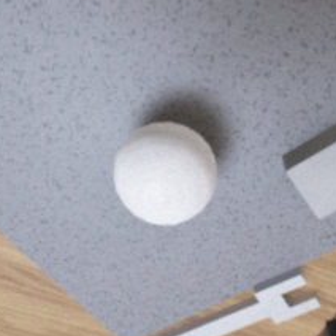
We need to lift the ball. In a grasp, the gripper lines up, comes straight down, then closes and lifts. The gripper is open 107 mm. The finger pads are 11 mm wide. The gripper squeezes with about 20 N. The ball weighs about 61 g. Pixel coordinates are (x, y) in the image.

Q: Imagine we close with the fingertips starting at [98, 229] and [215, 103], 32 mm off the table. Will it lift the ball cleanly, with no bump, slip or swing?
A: Yes
